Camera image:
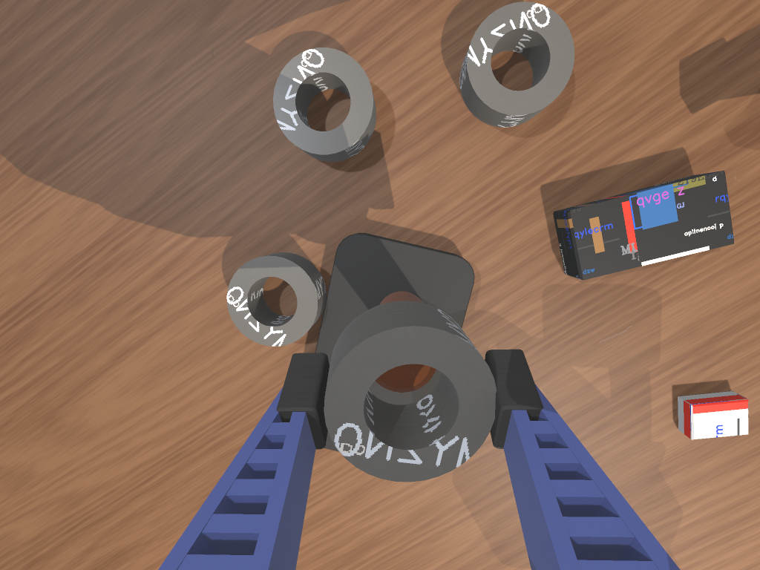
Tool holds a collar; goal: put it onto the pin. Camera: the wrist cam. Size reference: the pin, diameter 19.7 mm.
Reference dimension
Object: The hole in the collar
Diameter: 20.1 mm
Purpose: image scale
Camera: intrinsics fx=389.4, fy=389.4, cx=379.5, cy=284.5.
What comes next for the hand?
Tilt the collar's back end 6.3 deg left and 4.9 deg closer to the camera, pivoting on its leading end. Then slide it straight on.
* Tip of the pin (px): [401, 361]
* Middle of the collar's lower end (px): [402, 369]
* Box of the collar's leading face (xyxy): [330, 300, 472, 432]
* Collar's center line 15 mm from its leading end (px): [409, 400]
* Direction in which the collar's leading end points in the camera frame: [-0.05, -0.24, 0.97]
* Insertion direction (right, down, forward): [0.06, -0.16, 0.99]
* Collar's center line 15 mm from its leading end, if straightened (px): [402, 395]
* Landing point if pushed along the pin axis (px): [402, 361]
